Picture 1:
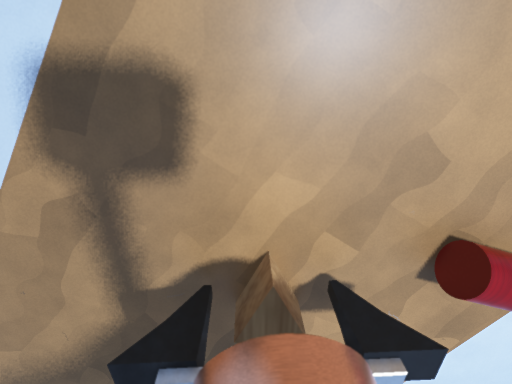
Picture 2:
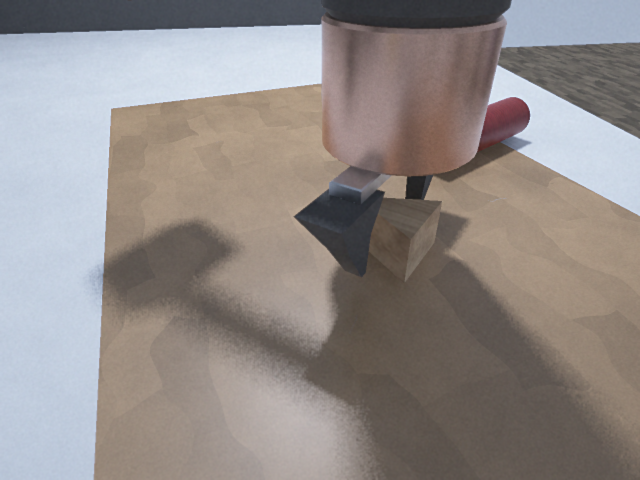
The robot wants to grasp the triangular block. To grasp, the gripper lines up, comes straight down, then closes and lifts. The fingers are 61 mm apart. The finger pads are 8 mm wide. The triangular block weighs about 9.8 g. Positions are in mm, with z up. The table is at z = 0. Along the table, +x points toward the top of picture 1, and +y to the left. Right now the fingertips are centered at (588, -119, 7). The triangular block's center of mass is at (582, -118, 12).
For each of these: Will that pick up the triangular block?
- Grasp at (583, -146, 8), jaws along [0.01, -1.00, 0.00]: No.
